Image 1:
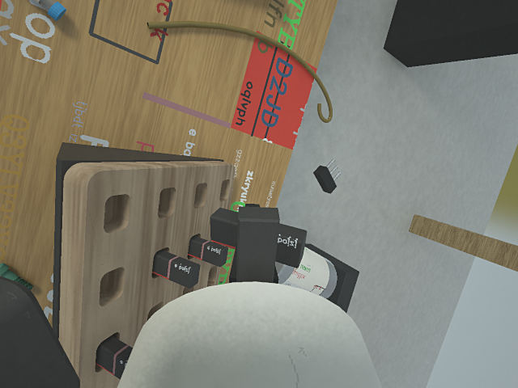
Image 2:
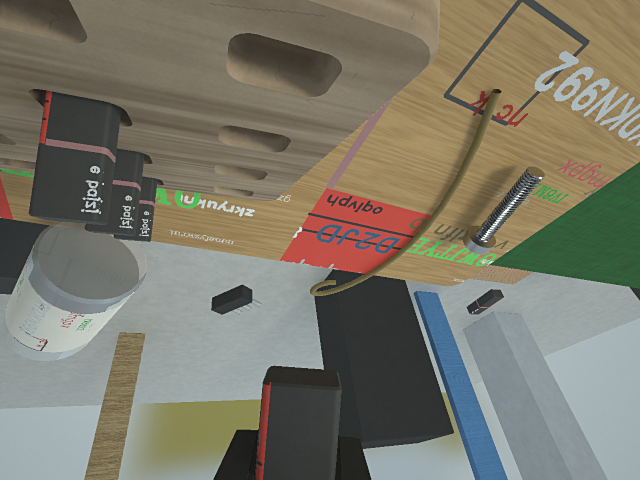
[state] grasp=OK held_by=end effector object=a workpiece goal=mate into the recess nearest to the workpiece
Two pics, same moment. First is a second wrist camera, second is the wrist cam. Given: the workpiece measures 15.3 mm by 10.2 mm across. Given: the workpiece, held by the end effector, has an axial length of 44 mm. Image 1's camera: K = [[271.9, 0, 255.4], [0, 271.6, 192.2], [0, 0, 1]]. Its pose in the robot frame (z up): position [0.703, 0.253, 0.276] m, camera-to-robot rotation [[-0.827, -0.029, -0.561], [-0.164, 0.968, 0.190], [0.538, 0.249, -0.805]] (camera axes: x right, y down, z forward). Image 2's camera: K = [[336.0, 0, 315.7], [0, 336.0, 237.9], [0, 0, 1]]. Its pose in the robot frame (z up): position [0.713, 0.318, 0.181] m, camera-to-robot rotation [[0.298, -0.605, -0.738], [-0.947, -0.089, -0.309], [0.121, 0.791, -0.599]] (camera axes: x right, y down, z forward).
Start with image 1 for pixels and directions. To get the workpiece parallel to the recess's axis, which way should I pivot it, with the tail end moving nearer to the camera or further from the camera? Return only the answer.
Nearer
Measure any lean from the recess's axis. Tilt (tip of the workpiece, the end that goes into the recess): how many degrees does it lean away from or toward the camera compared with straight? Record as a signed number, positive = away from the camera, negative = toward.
-3°
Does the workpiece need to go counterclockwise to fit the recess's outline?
No
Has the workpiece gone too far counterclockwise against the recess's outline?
Yes
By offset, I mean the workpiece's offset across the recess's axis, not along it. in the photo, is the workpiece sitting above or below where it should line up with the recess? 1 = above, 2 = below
1
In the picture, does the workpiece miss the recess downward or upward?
It misses upward in the picture.
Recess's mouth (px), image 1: (117, 213)
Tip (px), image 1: (215, 224)
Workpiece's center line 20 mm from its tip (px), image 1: (252, 235)
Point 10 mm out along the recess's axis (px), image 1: (130, 217)
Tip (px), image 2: (302, 375)
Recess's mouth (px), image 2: (283, 69)
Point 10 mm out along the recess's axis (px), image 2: (279, 118)
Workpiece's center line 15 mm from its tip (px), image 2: (296, 451)
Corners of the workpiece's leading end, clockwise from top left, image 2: (270, 365), (336, 370), (339, 387), (264, 381)
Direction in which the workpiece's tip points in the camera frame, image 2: [0.08, -1.00, 0.05]
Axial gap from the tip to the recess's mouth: 60.9 mm
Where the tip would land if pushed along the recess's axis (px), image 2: (321, 90)
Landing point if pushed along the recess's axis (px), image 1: (125, 196)
